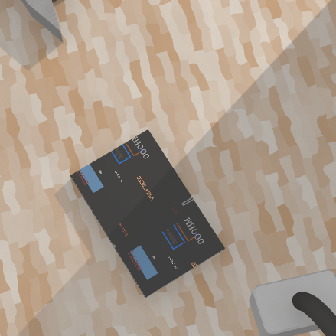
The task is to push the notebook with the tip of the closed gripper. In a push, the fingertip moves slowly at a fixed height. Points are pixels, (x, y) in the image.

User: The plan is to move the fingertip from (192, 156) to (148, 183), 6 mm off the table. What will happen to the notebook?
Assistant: It slides, and turns counterclockwise by about 15° (seen from above).
